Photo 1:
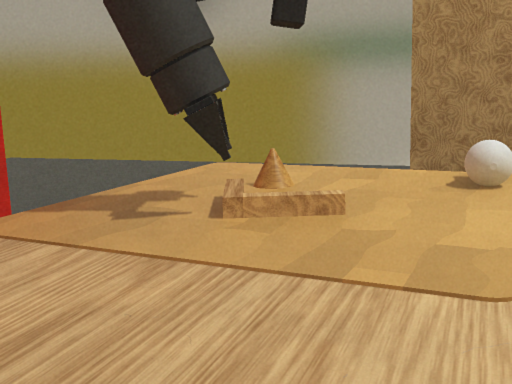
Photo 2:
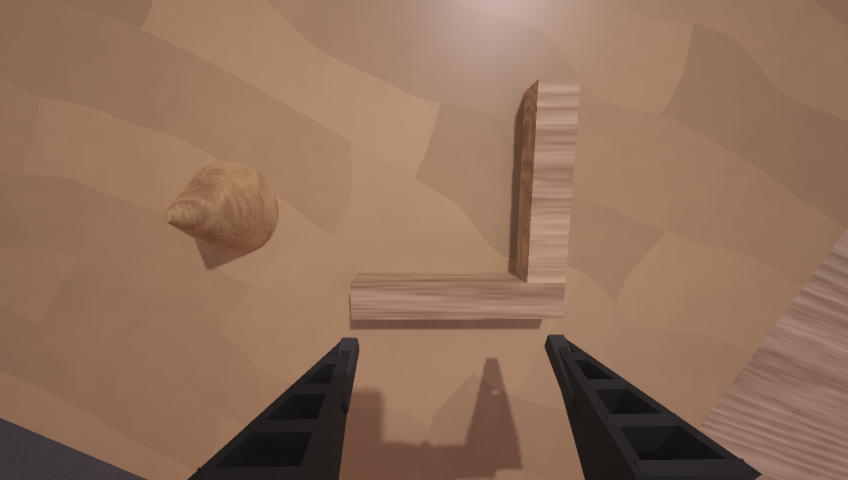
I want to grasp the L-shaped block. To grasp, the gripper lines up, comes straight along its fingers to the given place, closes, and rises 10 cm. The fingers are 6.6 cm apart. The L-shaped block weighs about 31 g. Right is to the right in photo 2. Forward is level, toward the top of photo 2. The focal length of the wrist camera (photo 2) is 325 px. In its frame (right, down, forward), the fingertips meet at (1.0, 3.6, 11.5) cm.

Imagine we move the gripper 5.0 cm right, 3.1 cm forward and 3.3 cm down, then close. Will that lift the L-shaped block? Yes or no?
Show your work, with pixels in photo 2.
Open fingertips: (484, 240) and (634, 237)
Their height above the table: 1.4 cm
Way in: clear.
The fingers overlap it by 0.5 cm from their tips.
Width at the pads: 1.6 cm
Once gripped, the pads press on it head-on.
Weight: about 31 g
Center of mass: (496, 245)
The pads can hold that.
Answer: Yes
